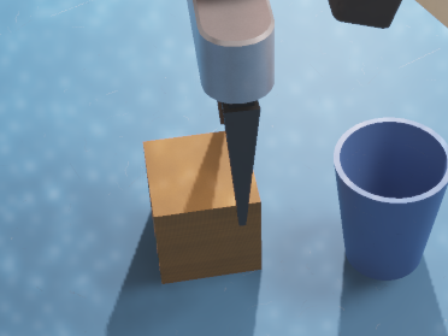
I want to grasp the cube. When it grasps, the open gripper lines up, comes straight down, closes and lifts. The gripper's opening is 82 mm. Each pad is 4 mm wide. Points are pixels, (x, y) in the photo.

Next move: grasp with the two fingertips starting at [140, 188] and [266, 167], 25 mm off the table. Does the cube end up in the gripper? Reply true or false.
true
